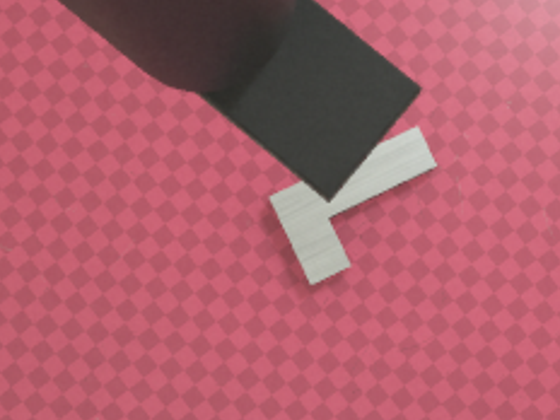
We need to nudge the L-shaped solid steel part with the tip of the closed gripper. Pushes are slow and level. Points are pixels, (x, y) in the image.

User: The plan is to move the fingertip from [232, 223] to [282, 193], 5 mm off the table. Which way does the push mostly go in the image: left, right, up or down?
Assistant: right

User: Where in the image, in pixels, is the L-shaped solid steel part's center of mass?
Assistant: [344, 199]

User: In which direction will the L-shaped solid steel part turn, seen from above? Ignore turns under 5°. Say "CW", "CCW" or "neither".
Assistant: CW
